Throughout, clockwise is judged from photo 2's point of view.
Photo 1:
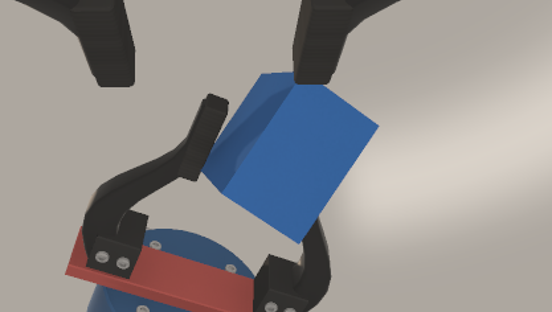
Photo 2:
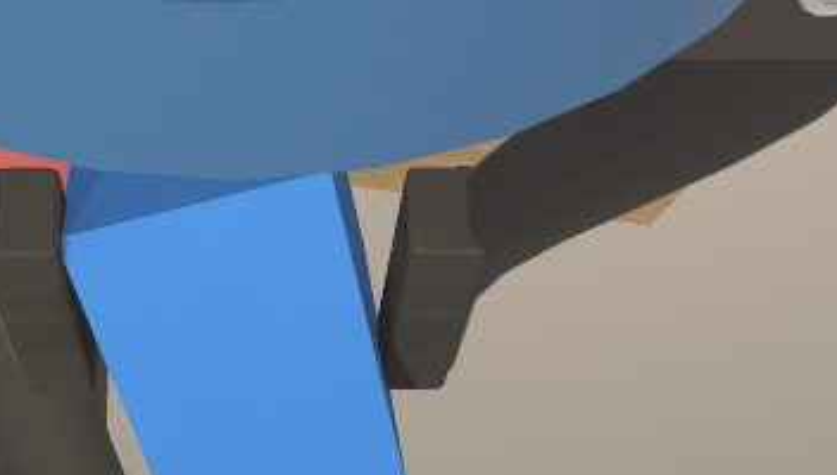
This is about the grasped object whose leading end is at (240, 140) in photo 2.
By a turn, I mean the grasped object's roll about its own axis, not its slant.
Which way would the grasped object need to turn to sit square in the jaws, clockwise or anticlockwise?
clockwise
